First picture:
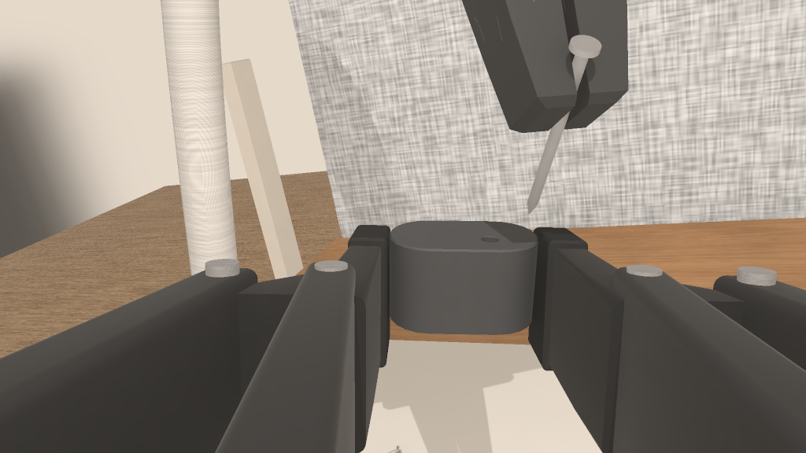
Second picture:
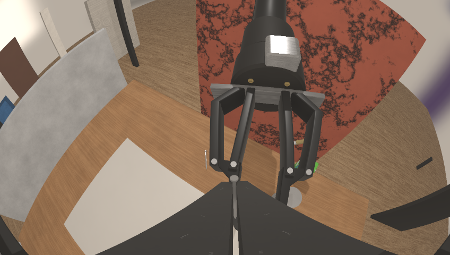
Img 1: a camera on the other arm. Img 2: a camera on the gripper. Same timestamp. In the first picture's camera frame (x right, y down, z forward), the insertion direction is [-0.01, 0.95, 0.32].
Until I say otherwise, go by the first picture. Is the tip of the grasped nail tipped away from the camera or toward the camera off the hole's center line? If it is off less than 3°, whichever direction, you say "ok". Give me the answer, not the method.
Away

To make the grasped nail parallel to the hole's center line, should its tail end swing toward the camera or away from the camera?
Away

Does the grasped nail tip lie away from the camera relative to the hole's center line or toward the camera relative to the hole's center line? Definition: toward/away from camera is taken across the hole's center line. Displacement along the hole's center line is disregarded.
Away

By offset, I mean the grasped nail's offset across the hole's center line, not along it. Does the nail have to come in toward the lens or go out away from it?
in

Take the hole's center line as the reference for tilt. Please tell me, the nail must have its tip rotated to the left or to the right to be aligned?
To the right.

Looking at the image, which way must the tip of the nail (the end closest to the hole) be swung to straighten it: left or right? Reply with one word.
right
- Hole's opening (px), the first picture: (490, 239)
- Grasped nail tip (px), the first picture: (529, 213)
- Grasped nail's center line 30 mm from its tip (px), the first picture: (569, 91)
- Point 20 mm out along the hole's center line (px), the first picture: (495, 139)
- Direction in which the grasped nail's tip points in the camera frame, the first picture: [-0.05, 0.64, 0.77]
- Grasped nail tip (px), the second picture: (235, 218)
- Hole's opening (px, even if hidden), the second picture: (247, 216)
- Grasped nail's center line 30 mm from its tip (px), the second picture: (234, 189)
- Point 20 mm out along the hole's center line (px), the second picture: (247, 215)
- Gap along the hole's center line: 4.7 mm
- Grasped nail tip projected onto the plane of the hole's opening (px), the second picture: (235, 218)
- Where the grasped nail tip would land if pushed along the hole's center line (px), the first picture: (527, 235)

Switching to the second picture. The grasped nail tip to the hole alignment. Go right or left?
Right

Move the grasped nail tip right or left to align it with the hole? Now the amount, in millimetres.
Right, 8.3 mm
